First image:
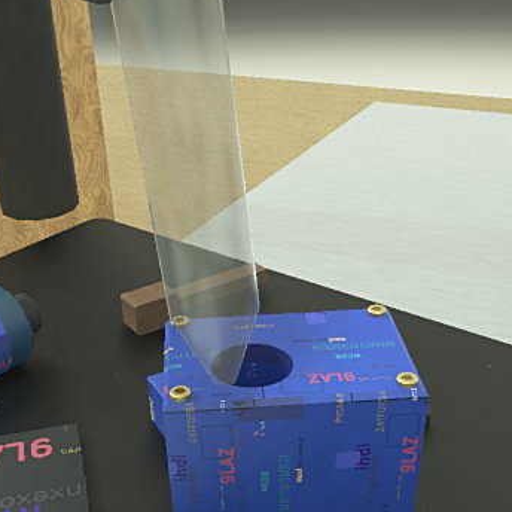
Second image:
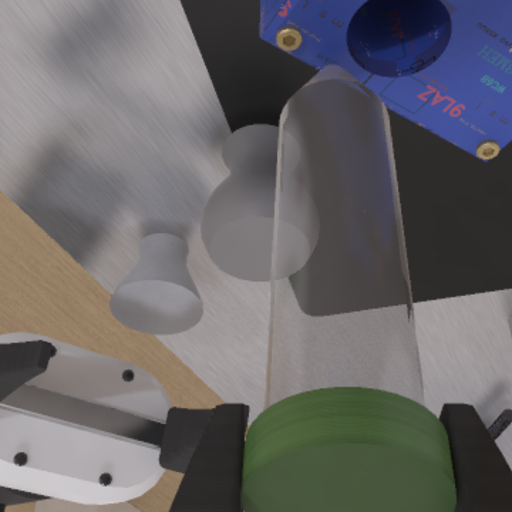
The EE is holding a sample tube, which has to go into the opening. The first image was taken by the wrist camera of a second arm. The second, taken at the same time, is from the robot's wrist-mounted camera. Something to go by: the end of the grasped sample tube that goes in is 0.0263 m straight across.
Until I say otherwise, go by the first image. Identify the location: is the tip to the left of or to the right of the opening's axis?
Left
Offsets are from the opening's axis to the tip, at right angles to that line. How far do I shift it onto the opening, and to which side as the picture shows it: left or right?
8.5 mm to the right
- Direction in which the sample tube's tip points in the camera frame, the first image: [0.13, 0.85, 0.50]
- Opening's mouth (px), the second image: (398, 34)
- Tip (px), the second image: (332, 75)
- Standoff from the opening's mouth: 5.2 mm
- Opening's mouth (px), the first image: (252, 364)
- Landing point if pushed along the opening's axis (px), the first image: (226, 395)
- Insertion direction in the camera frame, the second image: [0.00, -0.76, 0.66]
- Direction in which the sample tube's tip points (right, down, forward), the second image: [0.04, -0.67, 0.74]
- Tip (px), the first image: (225, 380)
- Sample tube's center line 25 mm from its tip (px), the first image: (213, 305)
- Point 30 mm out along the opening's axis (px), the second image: (412, 110)
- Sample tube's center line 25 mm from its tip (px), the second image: (334, 130)
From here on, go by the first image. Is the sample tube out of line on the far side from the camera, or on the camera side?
On the camera side, 17.0 mm.
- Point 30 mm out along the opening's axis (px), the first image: (250, 280)
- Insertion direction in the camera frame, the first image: [0.04, 0.82, 0.57]
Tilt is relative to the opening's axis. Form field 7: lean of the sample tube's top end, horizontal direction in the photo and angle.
Left, 6°
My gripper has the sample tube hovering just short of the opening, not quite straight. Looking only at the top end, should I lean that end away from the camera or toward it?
Toward the camera.
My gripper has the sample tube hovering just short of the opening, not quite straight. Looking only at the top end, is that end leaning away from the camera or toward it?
Away from the camera.
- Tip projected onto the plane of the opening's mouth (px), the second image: (331, 63)
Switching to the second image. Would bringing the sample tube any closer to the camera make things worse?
No
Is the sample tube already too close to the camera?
No
